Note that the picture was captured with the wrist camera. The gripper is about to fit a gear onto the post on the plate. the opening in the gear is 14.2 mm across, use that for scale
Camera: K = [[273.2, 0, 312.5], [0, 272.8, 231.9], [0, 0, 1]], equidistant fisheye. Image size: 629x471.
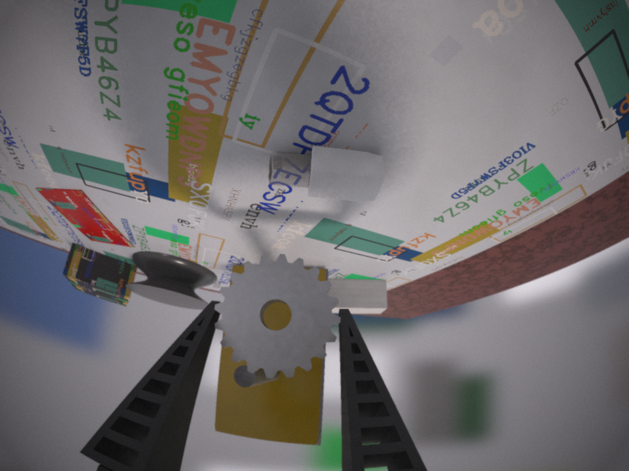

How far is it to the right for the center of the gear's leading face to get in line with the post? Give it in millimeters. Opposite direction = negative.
-16.9
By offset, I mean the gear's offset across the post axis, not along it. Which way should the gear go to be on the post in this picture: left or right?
left
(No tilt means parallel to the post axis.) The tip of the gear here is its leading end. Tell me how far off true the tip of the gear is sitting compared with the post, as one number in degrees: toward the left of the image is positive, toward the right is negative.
4°
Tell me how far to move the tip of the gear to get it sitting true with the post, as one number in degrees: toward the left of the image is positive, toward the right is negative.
-4°
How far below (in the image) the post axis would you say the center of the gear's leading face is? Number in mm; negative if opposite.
-29.9
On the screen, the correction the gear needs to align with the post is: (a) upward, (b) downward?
(b) downward
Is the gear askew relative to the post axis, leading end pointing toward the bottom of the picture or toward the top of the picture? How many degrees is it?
Up, 4 degrees
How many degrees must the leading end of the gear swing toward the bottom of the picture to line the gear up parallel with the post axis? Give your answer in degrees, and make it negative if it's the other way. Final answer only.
4
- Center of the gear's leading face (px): (278, 316)
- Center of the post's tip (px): (244, 376)
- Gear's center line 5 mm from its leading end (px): (276, 315)
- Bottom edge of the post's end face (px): (244, 387)
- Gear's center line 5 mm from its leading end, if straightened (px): (276, 314)
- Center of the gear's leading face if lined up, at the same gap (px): (240, 376)
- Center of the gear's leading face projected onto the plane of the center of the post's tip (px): (280, 318)
